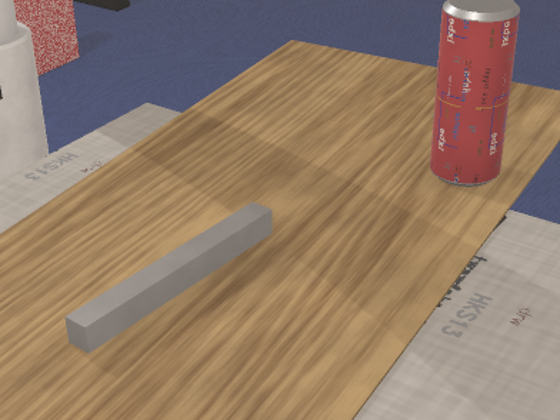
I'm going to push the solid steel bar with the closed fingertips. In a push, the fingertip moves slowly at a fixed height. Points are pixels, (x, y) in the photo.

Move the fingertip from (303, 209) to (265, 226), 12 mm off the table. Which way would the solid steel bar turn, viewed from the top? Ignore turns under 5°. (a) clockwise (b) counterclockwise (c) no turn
c
